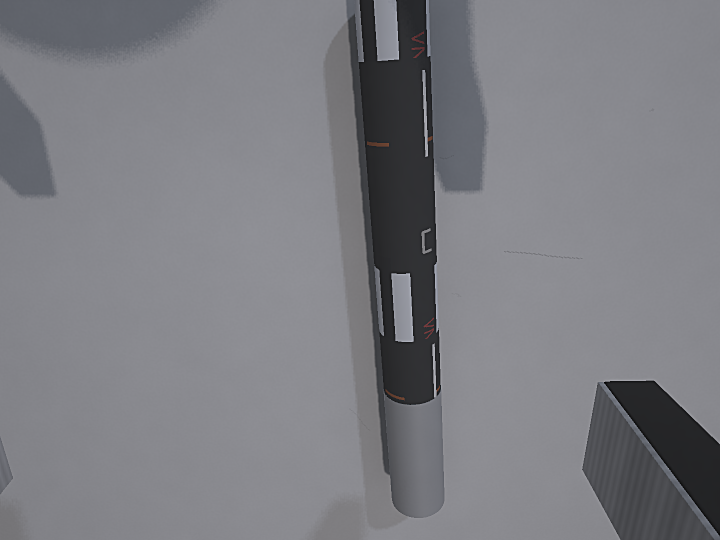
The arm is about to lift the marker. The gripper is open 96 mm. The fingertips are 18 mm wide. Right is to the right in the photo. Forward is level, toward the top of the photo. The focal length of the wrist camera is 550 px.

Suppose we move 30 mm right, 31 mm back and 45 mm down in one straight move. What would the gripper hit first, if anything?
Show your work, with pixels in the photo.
Path of the gripper's tip: [296, 431] to [433, 416]
Height above the table: 66 mm to 20 mm
Nothing is in the way.
Answer: Nothing
